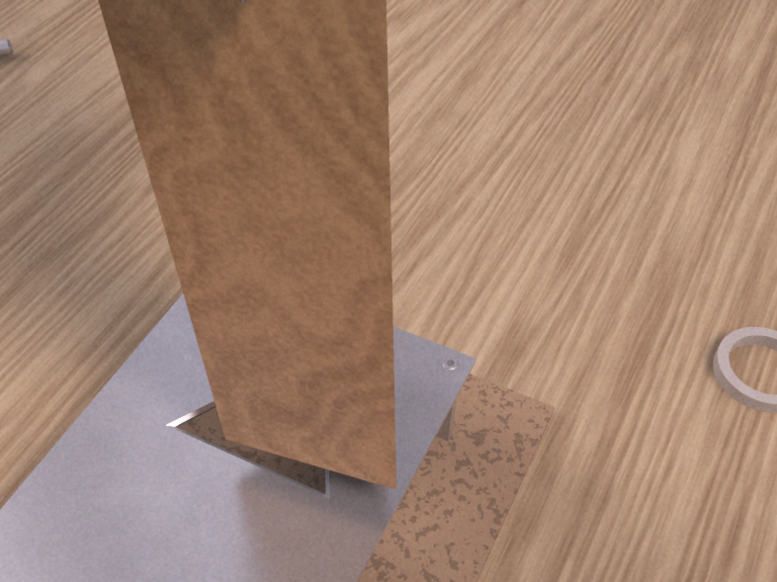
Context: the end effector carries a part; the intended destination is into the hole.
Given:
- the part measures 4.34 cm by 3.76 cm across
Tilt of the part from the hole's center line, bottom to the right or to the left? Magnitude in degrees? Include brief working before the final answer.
Bottom at (329, 424)
50 mm back along its center line: (311, 284)
If it were straight, that would be at (319, 288)
The difference has a component of 7.4 px to the left
At about 5.01 px/mm, that's 7.4 / 5.01 = 1.5 mm
Its upper end leans asin(1.5 / 50) = 2° that way, so its bottom points to the right
=> Right, 2°
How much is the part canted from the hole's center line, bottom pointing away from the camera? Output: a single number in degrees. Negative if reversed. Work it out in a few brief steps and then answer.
If it were straight, the part would be seen about 33° from end-on
It's seen about 34° from end-on
Its upper end leans 34 - 33 = 1° further from the camera, so its bottom points nearer to the camera
=> -1
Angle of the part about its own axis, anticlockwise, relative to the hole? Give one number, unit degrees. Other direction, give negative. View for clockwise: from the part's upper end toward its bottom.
7
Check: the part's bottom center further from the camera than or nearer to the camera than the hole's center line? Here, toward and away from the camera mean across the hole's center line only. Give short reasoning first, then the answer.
Bottom at (329, 424), hole at (273, 419)
Gap along the axis ≈ 9.7 mm
Pushed straight in, it lands at (330, 445)
Its miss has a component of 32.8 px nearer to the camera
Scale that way ≈ 3.31 px/mm
Offset = 32.8 / 3.31 = 9.9 mm
=> Nearer
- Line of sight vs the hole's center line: 34°
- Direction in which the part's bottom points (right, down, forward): [0.01, 0.63, 0.78]
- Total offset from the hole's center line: 16.8 mm
